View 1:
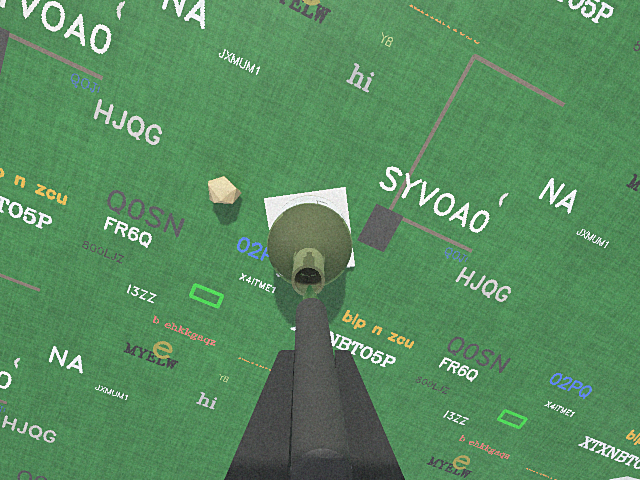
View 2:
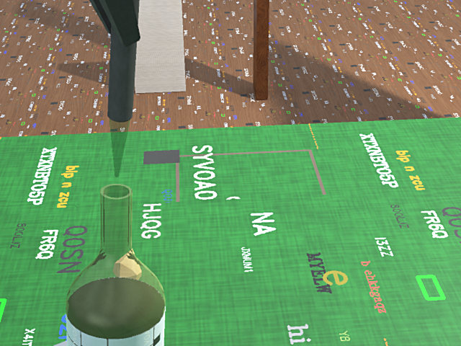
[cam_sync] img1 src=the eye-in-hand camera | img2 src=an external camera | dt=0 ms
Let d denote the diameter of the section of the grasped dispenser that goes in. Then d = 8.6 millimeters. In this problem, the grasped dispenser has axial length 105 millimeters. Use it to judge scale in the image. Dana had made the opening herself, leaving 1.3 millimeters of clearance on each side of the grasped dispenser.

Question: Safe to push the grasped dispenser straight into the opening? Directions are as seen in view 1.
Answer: Yes. It's lined up and straight, so push it straight in.
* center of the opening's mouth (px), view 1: x=308, y=280
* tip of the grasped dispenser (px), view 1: x=309, y=287
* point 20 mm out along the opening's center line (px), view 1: x=307, y=297
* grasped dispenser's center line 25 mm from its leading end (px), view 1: x=311, y=309
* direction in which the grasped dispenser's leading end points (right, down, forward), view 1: [-0.03, -0.20, 0.98]
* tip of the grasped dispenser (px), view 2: x=116, y=176
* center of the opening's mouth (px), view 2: x=116, y=191
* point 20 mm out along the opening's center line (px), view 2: x=116, y=149
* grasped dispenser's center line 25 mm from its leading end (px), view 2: x=119, y=123
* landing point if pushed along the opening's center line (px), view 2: x=116, y=192
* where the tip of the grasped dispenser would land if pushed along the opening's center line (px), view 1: x=309, y=280
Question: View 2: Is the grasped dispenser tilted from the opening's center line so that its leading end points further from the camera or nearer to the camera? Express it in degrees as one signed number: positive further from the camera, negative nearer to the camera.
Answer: 1
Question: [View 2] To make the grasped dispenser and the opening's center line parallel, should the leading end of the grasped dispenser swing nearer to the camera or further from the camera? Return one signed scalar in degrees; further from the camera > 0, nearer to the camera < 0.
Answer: -1
